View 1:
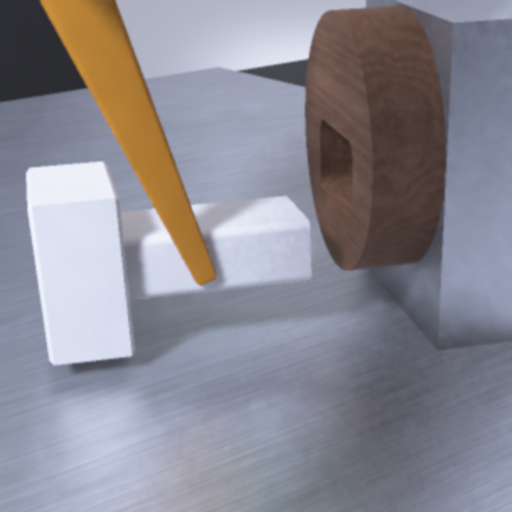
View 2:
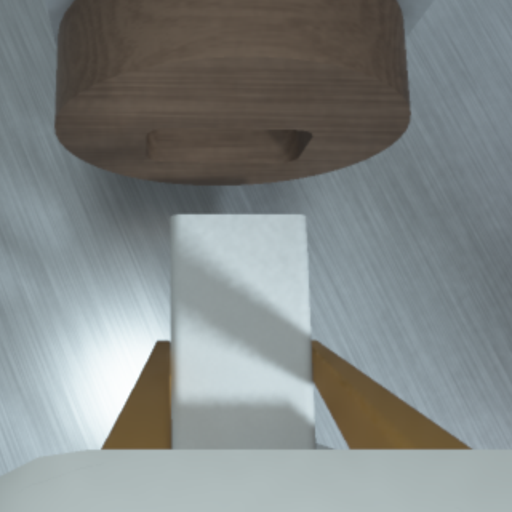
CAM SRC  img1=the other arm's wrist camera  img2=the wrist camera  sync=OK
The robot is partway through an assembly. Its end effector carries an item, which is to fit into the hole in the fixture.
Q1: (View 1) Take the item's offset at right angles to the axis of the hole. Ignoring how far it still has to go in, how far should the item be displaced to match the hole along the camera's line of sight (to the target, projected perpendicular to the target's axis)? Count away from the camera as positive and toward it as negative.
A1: -1.4 mm

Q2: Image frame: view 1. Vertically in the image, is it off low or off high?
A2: Low
